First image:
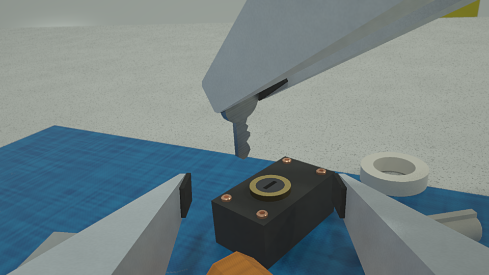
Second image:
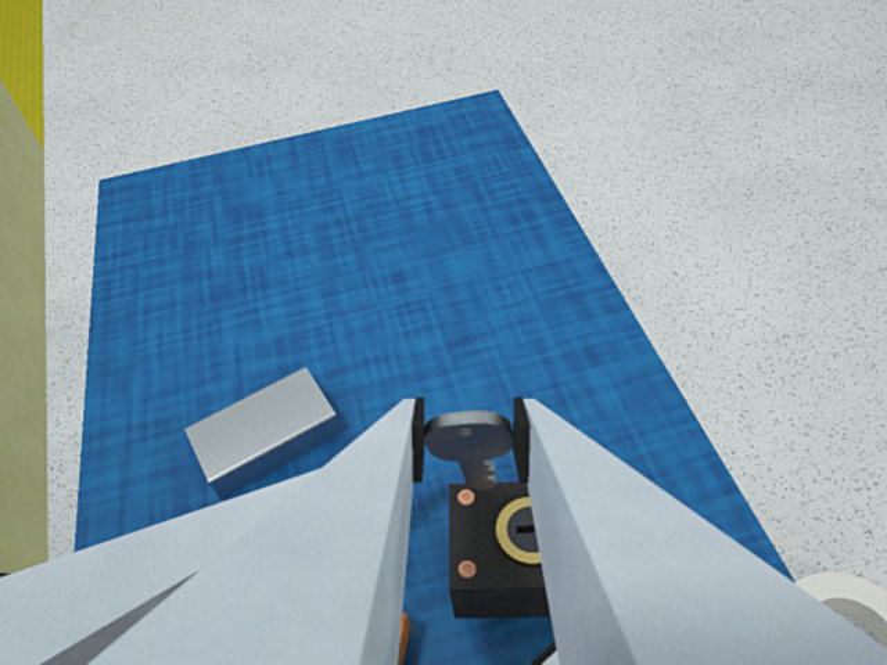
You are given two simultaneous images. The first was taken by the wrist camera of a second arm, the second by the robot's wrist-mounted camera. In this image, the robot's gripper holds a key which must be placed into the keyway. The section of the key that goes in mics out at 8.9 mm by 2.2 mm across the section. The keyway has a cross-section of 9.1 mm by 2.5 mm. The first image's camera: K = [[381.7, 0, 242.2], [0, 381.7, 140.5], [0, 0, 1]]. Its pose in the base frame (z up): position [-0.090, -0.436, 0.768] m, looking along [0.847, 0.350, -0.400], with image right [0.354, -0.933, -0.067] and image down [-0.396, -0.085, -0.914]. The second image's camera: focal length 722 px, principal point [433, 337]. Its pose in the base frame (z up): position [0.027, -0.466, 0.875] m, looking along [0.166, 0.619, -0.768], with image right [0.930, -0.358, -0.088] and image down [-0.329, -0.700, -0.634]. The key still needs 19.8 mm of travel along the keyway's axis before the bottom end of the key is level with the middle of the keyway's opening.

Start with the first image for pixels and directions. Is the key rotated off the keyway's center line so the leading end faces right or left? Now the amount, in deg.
1° left

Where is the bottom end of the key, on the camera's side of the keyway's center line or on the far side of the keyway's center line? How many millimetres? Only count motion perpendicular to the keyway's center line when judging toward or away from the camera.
6.9 mm to the camera's side

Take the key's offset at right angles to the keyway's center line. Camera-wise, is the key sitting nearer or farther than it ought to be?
nearer

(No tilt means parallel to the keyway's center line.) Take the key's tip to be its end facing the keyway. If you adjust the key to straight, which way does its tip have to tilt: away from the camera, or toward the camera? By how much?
Toward the camera, 8 degrees

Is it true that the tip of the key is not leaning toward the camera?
Yes
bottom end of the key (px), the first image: [243, 157]
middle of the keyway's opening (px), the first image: [270, 185]
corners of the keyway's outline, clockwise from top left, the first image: [262, 188], [273, 180], [277, 182], [266, 189]
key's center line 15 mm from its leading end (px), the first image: [241, 130]
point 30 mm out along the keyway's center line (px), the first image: [267, 130]
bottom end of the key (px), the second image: [484, 486]
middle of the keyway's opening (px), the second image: [531, 529]
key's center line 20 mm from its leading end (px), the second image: [475, 457]
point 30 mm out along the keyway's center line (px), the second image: [533, 481]
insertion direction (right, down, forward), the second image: [0.09, 0.63, 0.77]
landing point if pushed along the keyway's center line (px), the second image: [486, 516]
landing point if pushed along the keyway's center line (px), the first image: [246, 193]

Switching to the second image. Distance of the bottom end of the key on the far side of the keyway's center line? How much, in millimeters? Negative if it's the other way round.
3.9

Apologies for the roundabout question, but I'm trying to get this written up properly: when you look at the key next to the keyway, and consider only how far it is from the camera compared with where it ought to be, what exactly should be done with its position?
Move it closer to the camera
